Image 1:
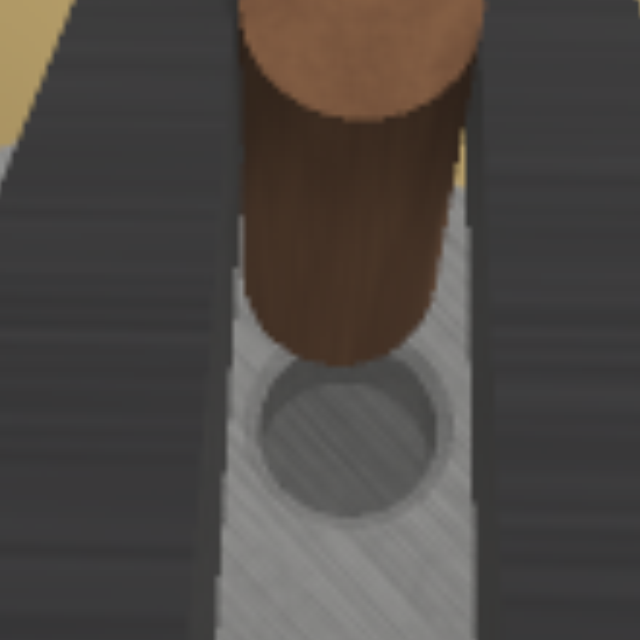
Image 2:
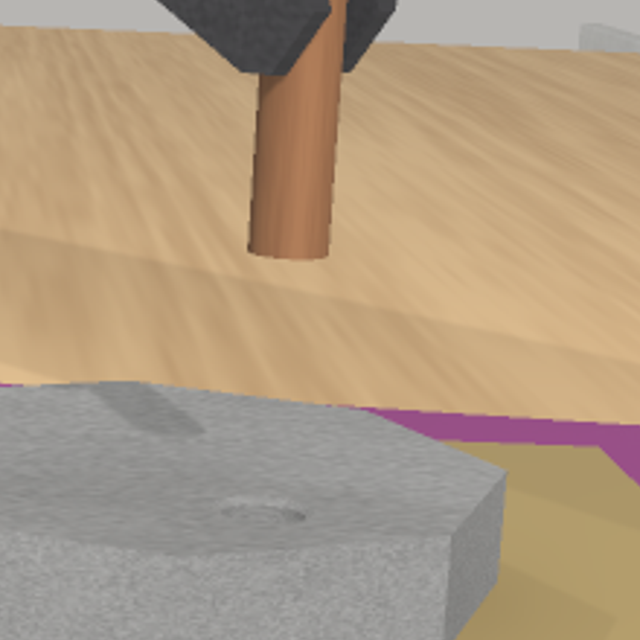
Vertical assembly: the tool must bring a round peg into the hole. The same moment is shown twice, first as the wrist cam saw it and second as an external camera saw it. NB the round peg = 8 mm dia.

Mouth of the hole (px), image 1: [348, 425]
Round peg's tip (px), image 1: [339, 272]
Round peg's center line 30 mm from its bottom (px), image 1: [361, 12]
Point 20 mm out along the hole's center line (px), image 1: [360, 312]
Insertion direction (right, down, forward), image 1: [0.01, 0.30, 0.96]
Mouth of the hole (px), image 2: [264, 509]
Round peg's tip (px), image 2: [287, 253]
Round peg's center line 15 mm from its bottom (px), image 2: [298, 101]
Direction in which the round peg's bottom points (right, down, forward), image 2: [-0.05, 0.98, 0.21]
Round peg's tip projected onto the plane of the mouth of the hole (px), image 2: [270, 507]
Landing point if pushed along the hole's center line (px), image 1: [326, 425]

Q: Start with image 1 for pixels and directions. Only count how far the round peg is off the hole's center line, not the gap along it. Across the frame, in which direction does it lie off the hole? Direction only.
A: left

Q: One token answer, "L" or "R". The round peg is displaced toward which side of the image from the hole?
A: L

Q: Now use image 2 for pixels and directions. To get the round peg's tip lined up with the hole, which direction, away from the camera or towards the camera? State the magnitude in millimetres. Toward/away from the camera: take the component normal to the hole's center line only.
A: Towards, 1 mm

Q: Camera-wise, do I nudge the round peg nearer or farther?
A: nearer
